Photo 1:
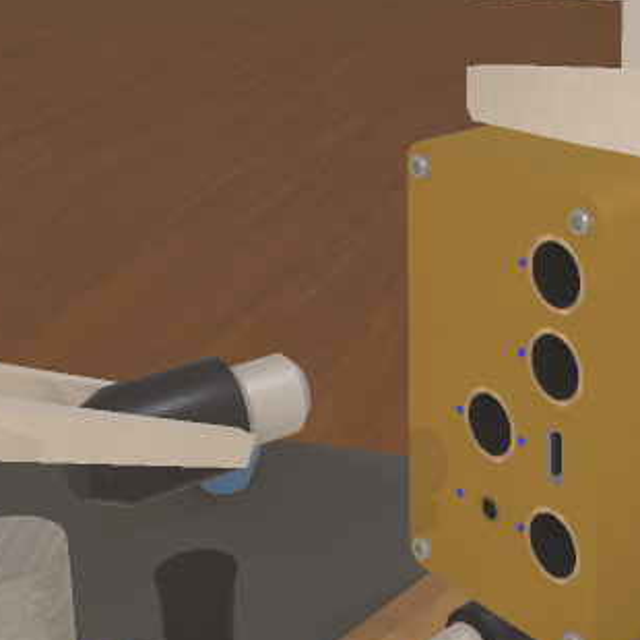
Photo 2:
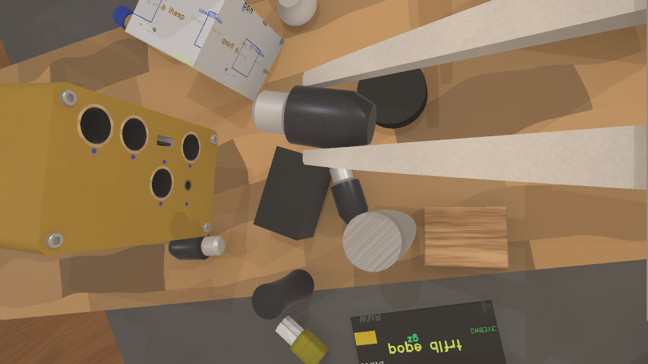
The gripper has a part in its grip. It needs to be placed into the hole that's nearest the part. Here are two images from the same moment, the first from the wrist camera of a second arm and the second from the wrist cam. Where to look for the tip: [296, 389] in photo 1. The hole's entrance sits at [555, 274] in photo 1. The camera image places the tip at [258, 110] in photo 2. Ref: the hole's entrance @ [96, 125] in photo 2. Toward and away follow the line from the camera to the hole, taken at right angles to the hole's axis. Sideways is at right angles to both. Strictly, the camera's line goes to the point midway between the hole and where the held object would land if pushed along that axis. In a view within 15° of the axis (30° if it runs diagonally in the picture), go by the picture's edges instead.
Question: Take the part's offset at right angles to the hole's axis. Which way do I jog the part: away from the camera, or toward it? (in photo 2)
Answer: toward

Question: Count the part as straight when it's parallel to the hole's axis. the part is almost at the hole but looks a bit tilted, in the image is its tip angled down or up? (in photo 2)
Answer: its tip is angled up.

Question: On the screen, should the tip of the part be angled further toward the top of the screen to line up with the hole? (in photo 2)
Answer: No
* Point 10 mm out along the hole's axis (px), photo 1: [521, 286]
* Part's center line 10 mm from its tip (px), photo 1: [245, 405]
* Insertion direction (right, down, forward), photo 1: [0.73, -0.13, 0.67]
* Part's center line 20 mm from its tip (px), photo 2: [312, 117]
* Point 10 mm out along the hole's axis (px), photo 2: [116, 126]
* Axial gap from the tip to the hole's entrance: 70.4 mm
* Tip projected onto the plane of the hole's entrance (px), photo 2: [100, 109]
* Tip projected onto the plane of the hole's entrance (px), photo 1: [578, 290]
